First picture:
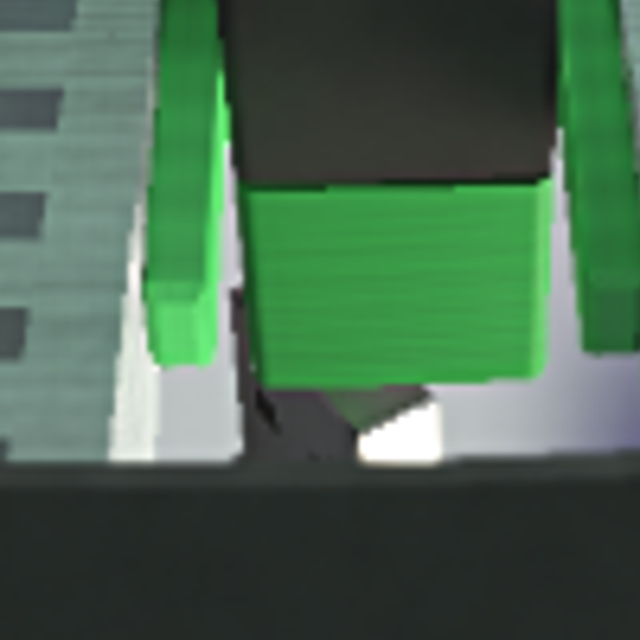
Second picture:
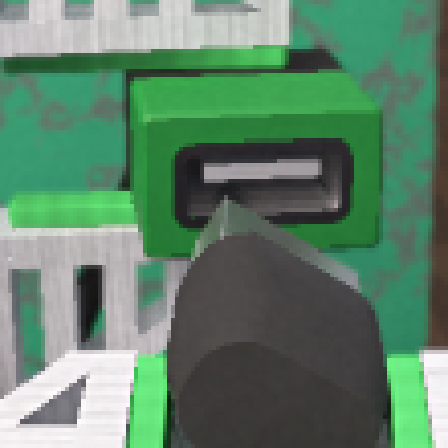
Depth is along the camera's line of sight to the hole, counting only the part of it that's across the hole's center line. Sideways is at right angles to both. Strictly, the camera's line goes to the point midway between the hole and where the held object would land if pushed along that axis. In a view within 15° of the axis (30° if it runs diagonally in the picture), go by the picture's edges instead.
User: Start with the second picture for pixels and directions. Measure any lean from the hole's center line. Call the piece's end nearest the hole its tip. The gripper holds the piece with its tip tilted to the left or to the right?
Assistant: The tip is tilted to the right.

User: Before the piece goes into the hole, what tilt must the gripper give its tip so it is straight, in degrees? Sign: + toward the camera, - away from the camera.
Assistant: +4°

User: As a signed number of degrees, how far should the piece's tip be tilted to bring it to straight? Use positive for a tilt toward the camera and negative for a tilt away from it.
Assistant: +4°

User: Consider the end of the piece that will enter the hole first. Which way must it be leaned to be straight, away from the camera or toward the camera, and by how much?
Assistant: Toward the camera, 4°

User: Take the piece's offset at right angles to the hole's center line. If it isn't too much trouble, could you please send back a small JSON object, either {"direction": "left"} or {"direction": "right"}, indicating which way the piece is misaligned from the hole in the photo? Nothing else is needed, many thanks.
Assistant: {"direction": "left"}

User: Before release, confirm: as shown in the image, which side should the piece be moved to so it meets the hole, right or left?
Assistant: Right

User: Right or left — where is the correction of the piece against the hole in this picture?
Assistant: Right

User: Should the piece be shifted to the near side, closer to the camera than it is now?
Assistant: Yes

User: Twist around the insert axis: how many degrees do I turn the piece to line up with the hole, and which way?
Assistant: 31°, counterclockwise

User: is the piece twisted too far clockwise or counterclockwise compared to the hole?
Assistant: clockwise
